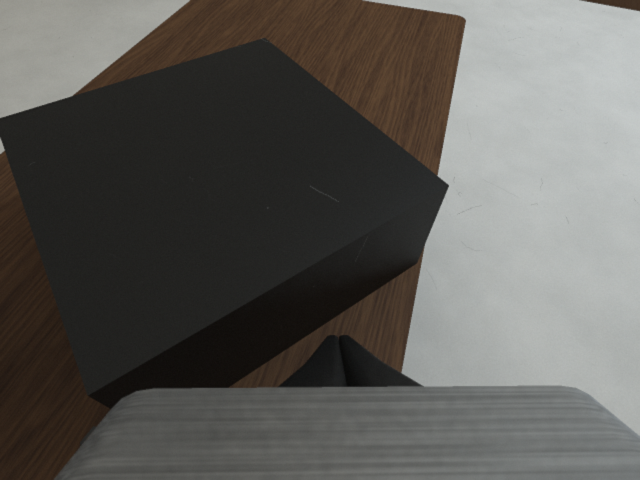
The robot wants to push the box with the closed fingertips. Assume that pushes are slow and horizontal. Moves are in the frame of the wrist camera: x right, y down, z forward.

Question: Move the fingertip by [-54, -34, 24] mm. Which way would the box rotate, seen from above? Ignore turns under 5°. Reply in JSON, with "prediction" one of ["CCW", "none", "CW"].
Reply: {"prediction": "CW"}

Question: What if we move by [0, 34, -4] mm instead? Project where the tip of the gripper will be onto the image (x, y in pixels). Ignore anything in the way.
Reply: [338, 450]

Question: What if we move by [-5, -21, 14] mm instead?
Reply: [323, 287]

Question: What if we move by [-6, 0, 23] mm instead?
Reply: [321, 334]

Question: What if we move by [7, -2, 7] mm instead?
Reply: [354, 338]

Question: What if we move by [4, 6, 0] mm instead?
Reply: [349, 368]

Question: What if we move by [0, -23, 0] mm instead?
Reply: [337, 287]
